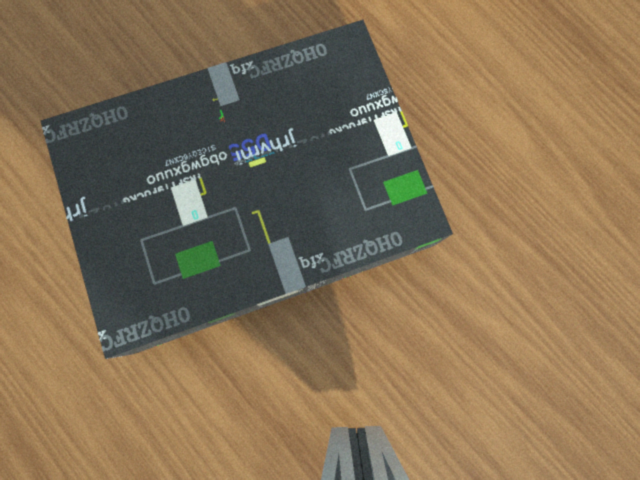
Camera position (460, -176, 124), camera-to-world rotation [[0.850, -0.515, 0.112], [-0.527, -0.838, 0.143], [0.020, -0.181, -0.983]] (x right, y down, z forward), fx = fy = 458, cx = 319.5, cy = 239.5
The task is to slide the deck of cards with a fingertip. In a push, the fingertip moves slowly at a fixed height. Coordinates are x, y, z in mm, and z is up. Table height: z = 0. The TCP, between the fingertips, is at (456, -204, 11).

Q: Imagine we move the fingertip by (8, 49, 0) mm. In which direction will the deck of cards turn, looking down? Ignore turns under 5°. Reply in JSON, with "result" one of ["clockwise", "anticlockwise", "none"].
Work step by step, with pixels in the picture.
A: The push goes from (355, 437) to (275, 243).
In the picture, it goes mostly up.
The center of mass is at (248, 186).
The push's line passes through the center of mass.
Pushing up, through the center of mass, slides it with almost no turn.
Answer: {"result": "none"}
